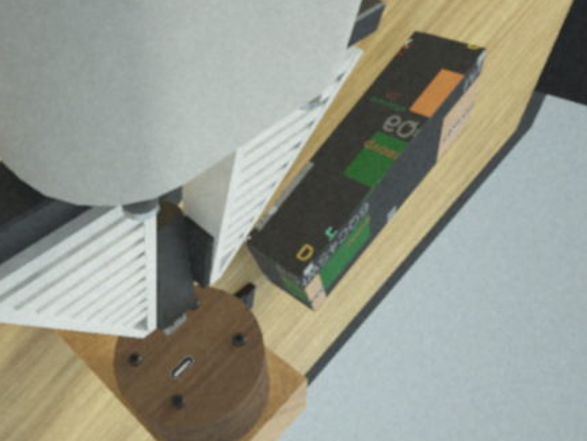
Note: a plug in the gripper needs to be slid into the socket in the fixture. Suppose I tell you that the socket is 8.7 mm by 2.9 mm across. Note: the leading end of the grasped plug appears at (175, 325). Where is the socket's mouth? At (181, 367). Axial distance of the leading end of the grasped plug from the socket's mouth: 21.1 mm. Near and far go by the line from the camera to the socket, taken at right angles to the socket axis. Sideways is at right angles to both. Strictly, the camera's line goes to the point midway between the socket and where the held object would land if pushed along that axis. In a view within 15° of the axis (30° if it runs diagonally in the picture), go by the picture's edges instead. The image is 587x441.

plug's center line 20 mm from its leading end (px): (166, 279)
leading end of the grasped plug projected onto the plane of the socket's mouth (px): (189, 354)
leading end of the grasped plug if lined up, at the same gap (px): (165, 339)
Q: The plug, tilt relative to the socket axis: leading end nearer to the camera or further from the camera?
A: nearer
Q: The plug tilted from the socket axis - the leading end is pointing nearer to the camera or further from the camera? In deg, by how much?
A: nearer, 4°
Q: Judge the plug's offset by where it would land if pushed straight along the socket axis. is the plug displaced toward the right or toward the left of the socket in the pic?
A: toward the right
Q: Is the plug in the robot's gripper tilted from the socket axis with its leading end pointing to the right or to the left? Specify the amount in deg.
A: left, 9°
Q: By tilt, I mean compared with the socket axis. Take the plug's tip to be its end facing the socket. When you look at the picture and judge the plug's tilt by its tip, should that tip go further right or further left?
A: The tip should go further right.
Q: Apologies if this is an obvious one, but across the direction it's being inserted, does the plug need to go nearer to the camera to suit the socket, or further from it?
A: nearer
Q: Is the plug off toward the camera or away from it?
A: away
